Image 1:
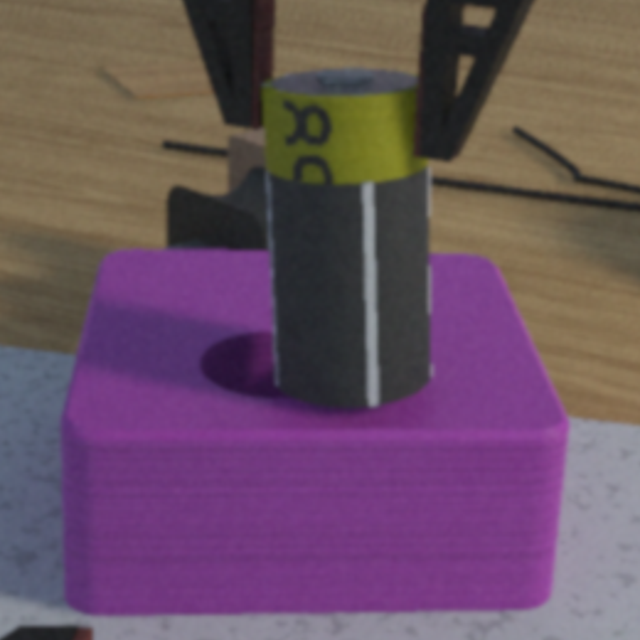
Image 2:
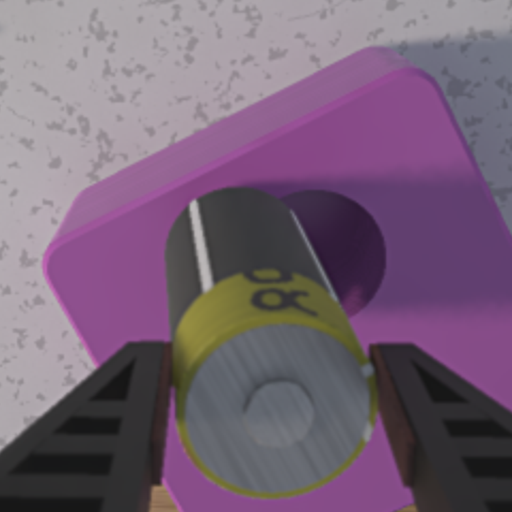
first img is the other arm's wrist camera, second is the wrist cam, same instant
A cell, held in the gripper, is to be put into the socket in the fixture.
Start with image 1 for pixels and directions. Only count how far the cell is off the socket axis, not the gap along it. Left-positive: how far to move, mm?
13 mm

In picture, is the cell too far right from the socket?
Yes

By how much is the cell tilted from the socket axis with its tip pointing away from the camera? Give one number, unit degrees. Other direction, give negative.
-3.7

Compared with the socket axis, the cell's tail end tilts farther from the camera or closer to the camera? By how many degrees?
Farther, 3.7 degrees

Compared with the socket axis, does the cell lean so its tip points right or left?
Right

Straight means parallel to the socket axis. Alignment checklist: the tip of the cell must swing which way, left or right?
left

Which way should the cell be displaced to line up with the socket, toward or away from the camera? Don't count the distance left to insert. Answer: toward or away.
away

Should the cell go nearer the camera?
No
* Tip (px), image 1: [353, 377]
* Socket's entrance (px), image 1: [278, 363]
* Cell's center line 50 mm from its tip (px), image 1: [345, 81]
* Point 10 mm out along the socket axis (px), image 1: [280, 309]
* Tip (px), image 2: [235, 253]
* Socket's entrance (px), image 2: [313, 259]
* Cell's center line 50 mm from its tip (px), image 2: [278, 410]
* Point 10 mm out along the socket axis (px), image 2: [320, 281]
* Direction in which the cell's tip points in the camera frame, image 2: [-0.08, -0.20, 0.98]
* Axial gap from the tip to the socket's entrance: 1 mm
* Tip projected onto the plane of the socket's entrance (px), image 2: [235, 250]
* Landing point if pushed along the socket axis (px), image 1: [353, 384]

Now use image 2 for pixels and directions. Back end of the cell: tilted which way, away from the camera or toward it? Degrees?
Away from the camera, 2.7°

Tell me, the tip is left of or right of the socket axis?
Left

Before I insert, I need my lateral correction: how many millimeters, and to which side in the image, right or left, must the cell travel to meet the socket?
14 mm, right
